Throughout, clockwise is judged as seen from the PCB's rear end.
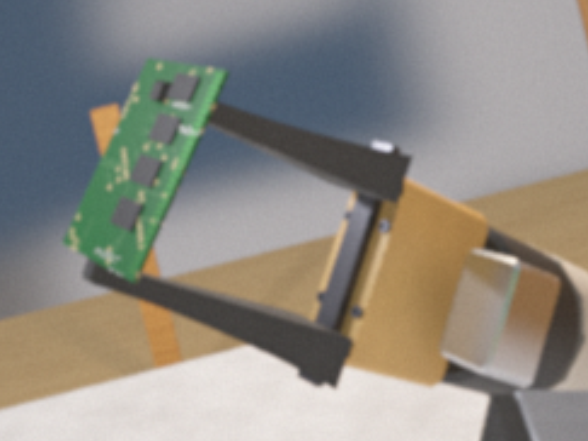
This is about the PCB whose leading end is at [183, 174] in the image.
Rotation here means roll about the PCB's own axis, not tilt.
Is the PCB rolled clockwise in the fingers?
no
